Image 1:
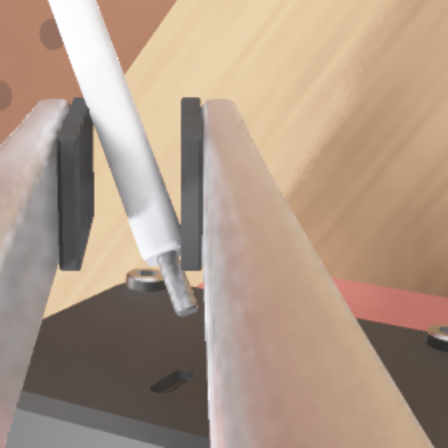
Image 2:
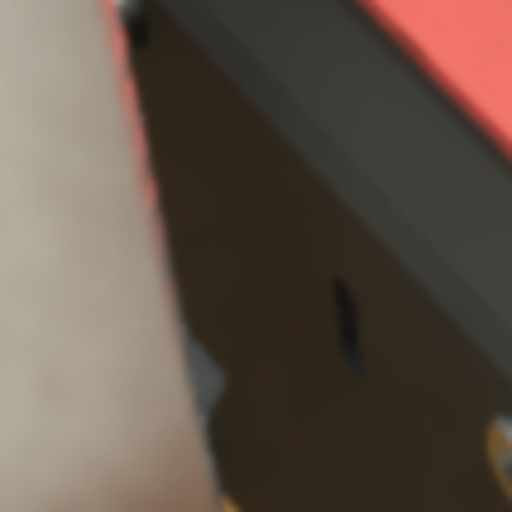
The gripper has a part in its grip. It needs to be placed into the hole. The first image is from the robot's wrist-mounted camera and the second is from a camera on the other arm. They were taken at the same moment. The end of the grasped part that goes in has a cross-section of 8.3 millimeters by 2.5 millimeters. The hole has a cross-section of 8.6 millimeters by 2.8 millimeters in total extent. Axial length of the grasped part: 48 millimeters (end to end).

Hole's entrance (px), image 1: (172, 381)
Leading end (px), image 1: (188, 312)
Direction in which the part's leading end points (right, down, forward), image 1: [0.35, 0.90, -0.26]
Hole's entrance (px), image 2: (349, 329)
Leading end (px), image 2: (182, 341)
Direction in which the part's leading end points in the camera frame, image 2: [0.40, -0.77, 0.50]
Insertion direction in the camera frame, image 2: [0.82, -0.45, 0.36]
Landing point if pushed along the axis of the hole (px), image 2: (319, 269)
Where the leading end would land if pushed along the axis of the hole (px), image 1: (183, 394)
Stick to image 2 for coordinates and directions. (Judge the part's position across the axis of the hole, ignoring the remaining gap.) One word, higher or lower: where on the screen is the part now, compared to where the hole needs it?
higher
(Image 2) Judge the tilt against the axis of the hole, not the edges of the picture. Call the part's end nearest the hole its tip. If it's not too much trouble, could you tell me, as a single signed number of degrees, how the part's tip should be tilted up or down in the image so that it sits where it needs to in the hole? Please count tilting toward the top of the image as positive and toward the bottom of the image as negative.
-28°
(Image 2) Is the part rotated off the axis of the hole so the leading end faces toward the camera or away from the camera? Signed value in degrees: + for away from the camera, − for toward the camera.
14
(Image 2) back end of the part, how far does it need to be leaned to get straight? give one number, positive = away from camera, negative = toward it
+14°
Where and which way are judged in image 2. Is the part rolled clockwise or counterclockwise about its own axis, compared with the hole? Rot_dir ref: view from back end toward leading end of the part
Counterclockwise
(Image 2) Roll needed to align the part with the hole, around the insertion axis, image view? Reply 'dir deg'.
cw 27
